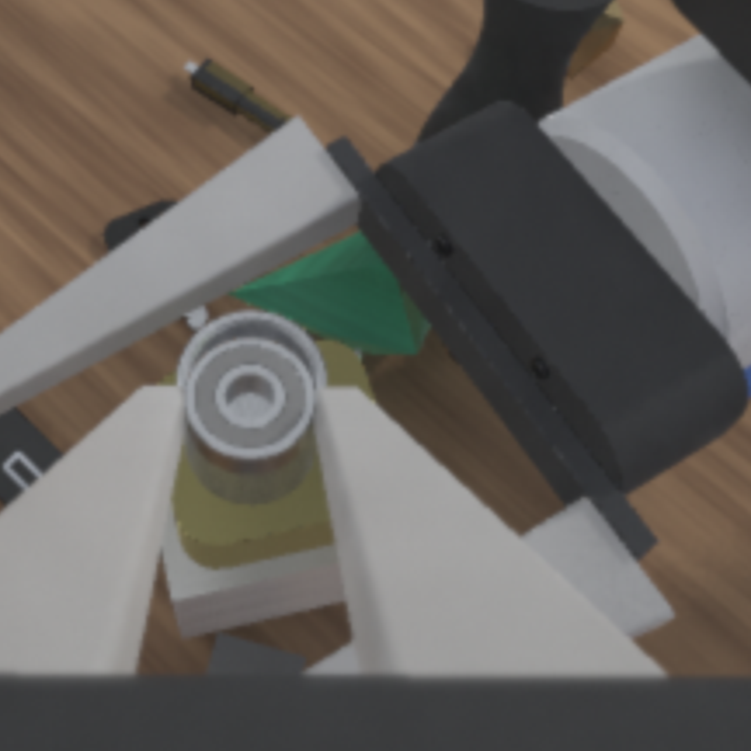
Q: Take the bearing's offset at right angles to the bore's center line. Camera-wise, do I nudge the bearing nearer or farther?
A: farther
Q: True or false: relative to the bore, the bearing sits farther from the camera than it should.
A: False
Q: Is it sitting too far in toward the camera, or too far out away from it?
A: Too far in toward the camera
